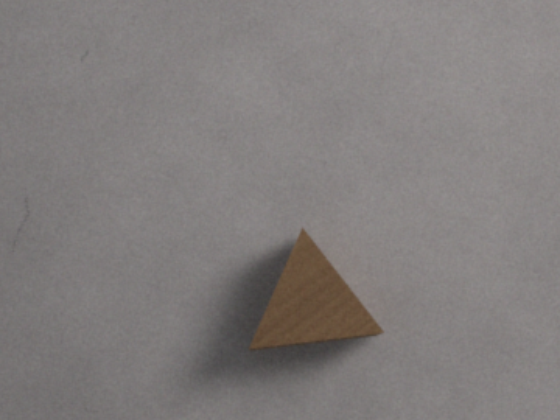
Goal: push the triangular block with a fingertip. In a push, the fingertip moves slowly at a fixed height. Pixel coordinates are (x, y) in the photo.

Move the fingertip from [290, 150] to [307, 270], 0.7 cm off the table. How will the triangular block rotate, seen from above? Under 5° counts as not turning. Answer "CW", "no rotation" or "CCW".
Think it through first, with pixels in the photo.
In the photo, it goes mostly down.
The center of mass is at [310, 304].
The push's line passes through the center of mass.
Pushing down, through the center of mass, slides it with almost no turn.
Answer: no rotation
